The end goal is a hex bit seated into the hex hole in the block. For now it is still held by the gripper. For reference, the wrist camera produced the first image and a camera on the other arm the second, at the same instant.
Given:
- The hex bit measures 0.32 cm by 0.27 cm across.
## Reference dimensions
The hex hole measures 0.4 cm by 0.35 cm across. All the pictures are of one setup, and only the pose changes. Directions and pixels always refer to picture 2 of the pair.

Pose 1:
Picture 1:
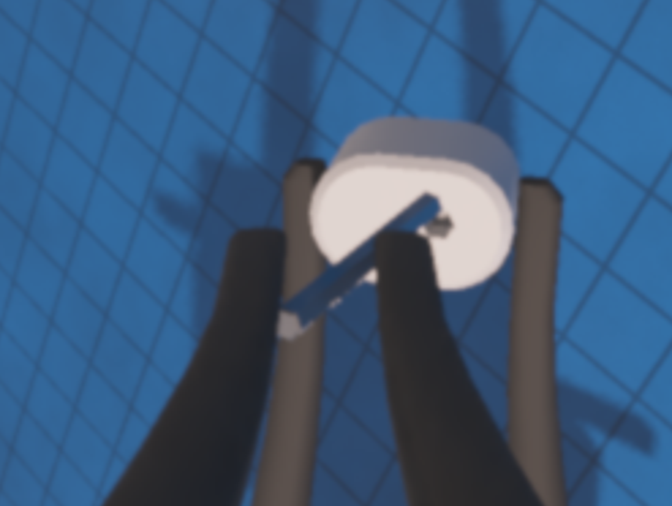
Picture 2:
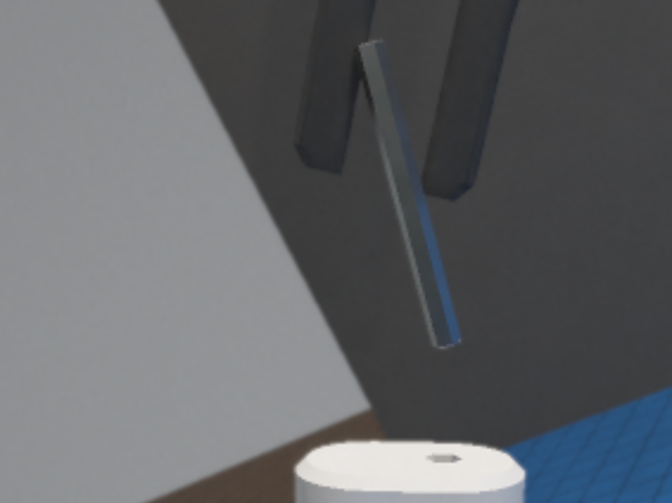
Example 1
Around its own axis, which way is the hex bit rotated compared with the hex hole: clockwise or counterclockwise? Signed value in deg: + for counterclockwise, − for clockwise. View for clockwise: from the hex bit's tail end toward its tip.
-8
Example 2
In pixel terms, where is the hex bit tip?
(447, 344)
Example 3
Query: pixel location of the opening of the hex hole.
(443, 458)
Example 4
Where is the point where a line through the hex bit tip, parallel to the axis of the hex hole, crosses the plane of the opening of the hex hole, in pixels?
(444, 442)

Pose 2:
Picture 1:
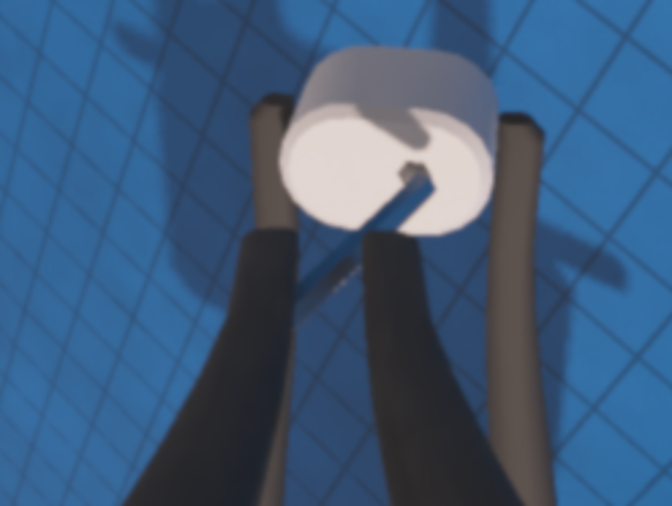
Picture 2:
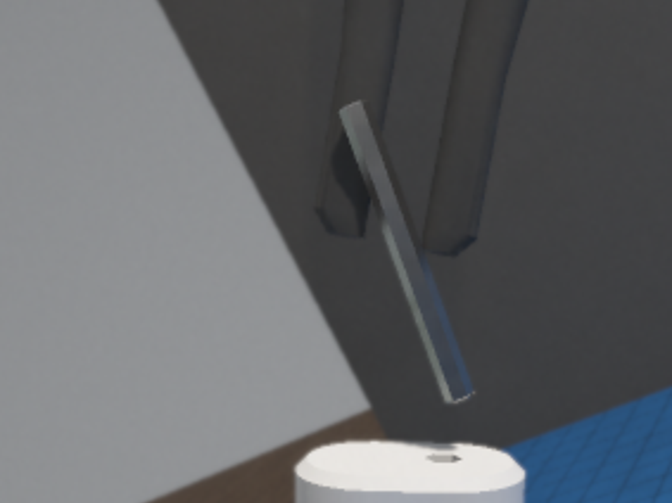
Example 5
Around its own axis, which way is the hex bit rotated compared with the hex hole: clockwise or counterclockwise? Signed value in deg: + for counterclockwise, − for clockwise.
1
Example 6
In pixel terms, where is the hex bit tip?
(460, 398)
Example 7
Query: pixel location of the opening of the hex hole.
(443, 458)
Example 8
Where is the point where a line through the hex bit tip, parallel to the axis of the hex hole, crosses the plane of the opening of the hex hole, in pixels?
(458, 452)

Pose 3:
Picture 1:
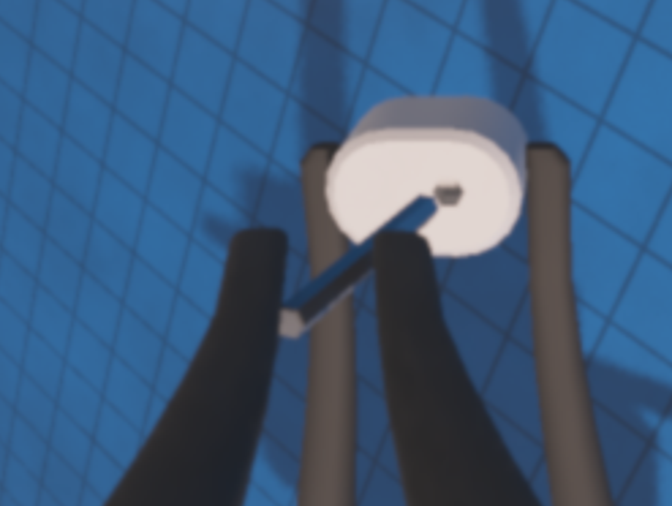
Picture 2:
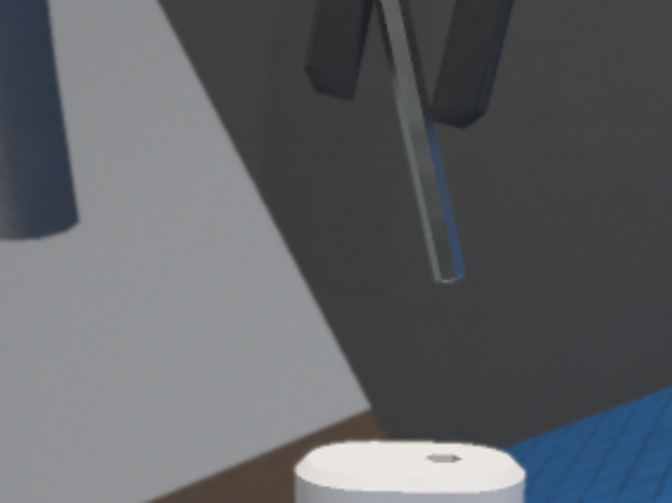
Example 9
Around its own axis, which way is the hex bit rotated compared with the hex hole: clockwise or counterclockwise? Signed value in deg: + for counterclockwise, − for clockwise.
-5
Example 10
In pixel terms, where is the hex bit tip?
(450, 280)
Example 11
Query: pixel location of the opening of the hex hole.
(443, 458)
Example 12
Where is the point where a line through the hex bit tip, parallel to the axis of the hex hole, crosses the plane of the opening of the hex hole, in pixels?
(445, 446)

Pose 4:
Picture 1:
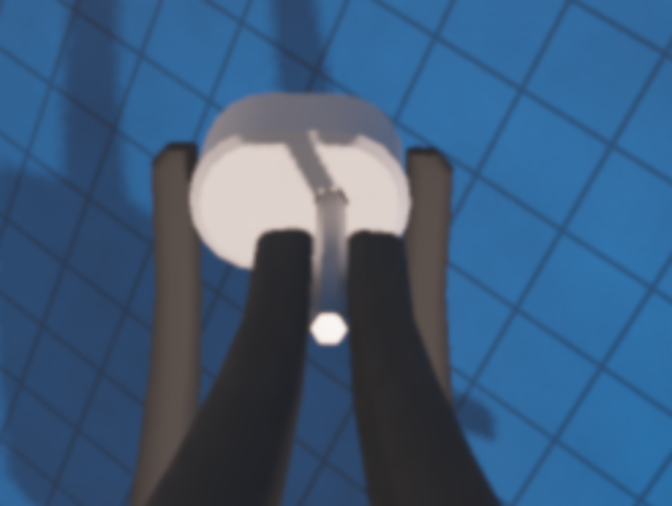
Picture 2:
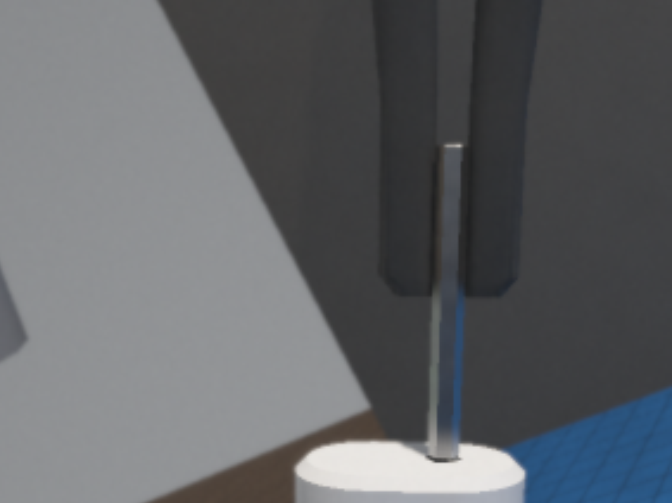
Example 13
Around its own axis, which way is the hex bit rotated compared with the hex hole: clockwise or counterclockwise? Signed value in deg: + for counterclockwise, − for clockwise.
0
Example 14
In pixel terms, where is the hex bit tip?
(443, 456)
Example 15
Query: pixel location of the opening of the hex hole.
(443, 458)
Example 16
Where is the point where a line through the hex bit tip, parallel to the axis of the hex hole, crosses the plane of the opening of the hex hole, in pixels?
(443, 458)

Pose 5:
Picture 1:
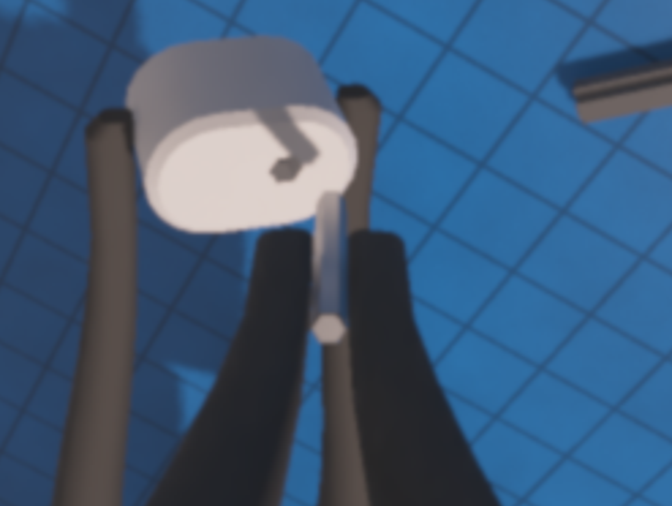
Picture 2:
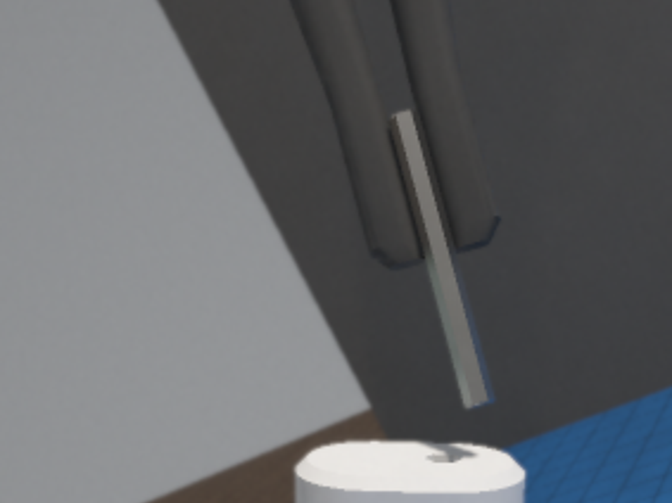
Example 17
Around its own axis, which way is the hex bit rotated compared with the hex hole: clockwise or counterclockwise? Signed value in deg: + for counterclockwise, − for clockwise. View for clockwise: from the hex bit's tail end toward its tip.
0
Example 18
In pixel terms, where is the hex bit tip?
(480, 405)
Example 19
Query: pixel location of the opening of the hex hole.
(443, 458)
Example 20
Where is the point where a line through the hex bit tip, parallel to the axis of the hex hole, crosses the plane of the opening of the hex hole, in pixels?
(478, 460)
